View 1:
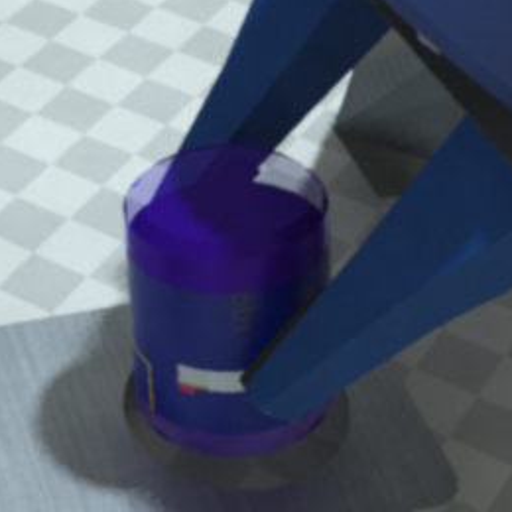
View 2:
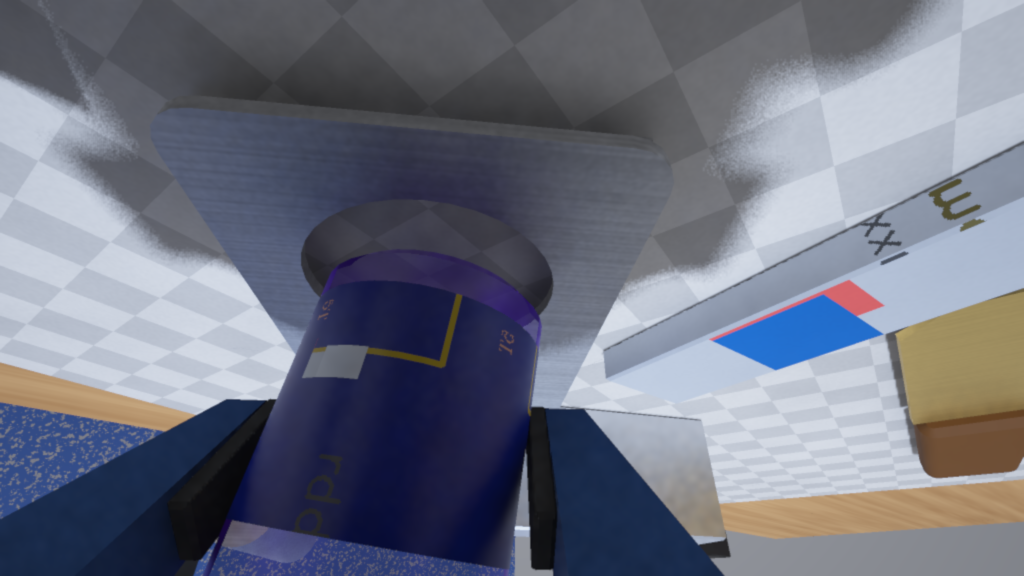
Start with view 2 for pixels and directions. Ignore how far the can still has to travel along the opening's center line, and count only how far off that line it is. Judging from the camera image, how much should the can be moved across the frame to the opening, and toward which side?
1.6 mm toward the left

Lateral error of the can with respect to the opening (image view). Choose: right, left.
Right

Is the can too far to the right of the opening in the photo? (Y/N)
Y

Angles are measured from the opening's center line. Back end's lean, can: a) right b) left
b

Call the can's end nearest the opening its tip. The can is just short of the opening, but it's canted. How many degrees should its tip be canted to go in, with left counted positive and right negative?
+7°

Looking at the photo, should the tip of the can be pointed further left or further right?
It should be pointed further left.

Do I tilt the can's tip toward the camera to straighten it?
No.

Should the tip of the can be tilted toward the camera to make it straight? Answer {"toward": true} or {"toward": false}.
{"toward": false}

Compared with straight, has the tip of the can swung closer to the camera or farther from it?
closer

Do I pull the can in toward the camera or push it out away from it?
Pull it in toward the camera, 0.8 mm.
